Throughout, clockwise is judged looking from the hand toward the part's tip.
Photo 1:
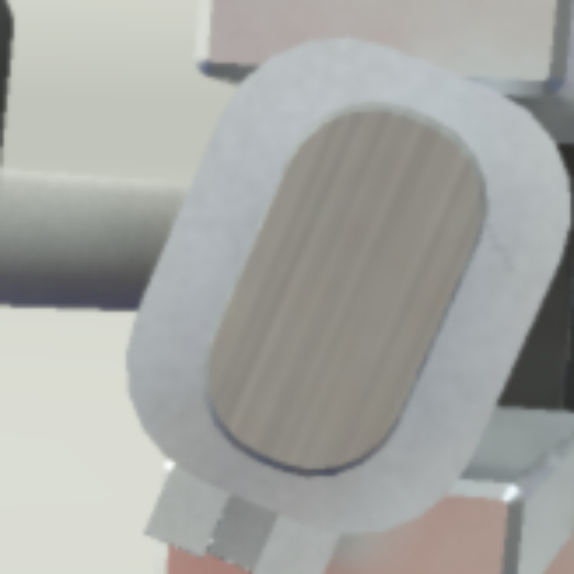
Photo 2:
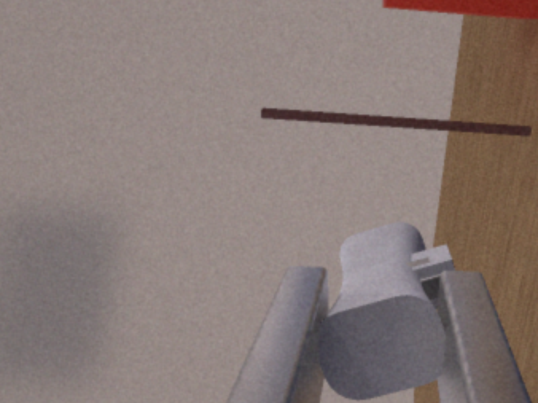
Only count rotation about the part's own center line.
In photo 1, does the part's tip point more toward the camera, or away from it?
toward
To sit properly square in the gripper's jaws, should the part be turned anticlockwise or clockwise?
clockwise
